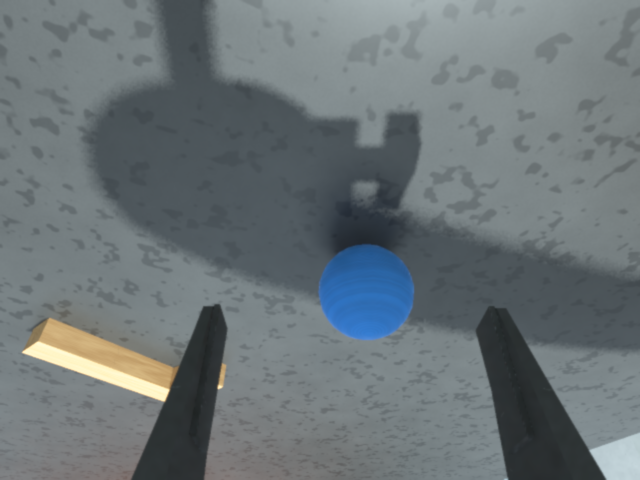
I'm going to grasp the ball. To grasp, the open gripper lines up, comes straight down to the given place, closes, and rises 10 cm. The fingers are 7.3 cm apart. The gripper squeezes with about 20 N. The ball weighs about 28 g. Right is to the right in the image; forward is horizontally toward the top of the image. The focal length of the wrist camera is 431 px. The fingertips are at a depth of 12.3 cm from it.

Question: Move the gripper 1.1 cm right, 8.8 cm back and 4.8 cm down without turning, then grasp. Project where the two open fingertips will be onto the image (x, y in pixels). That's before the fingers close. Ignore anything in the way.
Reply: (289, 326) and (432, 326)

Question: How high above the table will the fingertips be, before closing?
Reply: 2.7 cm

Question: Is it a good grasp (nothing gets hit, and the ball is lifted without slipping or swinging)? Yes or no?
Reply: No
